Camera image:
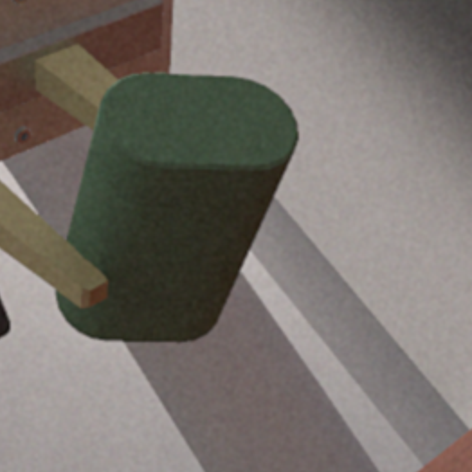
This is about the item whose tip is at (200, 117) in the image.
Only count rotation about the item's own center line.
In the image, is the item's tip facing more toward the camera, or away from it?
toward
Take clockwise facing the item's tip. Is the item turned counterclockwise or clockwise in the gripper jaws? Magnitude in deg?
30.8° clockwise
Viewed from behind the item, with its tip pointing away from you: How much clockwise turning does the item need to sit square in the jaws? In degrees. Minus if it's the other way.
30.8
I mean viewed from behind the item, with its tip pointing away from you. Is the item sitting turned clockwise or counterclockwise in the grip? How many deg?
30.8° counterclockwise
